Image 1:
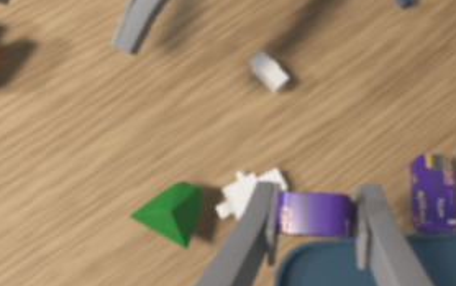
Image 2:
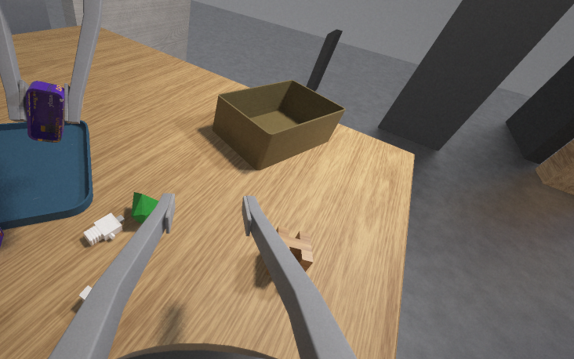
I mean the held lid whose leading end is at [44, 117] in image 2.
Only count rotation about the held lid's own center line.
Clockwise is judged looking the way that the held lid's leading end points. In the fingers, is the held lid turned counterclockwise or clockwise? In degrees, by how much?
8° counterclockwise
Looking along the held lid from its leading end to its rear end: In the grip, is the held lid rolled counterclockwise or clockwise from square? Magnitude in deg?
8° clockwise
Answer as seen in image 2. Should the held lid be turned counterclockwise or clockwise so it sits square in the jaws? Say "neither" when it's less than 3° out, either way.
Counterclockwise
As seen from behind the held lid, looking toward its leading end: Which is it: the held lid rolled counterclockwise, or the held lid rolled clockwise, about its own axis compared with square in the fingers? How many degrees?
8° counterclockwise
